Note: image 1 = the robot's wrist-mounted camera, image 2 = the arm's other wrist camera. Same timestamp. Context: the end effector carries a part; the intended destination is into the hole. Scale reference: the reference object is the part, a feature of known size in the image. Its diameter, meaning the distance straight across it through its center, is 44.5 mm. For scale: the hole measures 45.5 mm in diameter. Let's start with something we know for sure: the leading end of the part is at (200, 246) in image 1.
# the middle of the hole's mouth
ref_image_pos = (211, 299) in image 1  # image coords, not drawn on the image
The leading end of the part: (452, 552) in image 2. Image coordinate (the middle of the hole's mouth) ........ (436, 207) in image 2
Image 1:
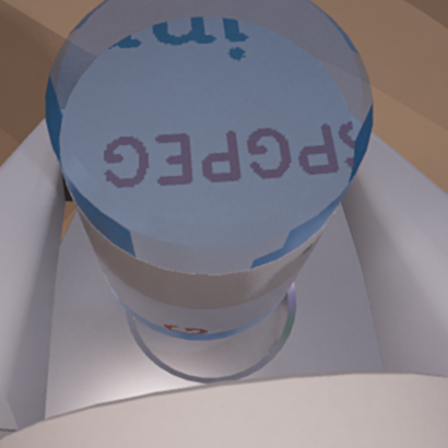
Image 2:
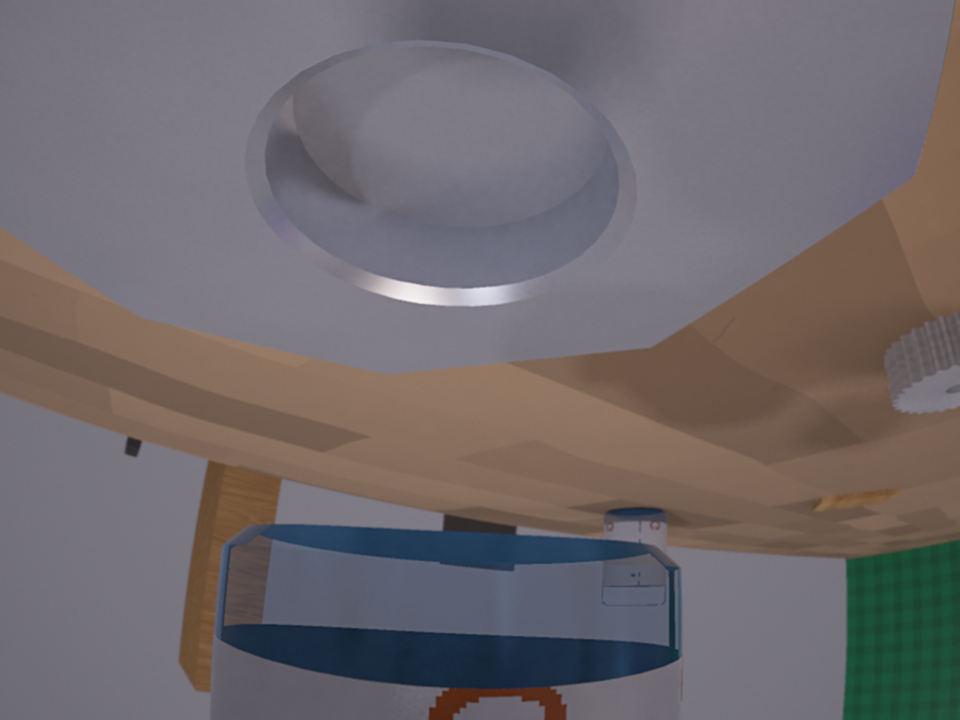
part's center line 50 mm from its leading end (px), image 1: (207, 139)
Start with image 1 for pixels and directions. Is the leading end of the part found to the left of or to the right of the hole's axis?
left
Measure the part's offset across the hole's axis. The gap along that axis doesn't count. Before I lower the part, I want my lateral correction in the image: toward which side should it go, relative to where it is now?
The right.
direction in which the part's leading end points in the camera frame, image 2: [0.04, -0.91, 0.41]
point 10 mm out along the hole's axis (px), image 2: (426, 273)
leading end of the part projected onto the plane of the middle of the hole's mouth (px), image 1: (191, 291)
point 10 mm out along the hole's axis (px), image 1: (214, 290)
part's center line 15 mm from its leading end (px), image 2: (445, 698)
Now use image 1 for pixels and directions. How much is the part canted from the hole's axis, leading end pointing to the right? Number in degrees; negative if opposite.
+2.2
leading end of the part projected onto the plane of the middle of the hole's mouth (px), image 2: (481, 223)
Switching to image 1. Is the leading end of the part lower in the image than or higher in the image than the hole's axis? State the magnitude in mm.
higher, 2.6 mm
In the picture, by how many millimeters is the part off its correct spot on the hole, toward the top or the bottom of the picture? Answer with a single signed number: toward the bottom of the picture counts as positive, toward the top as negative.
-2.6 mm
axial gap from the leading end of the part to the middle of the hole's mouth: 40.5 mm
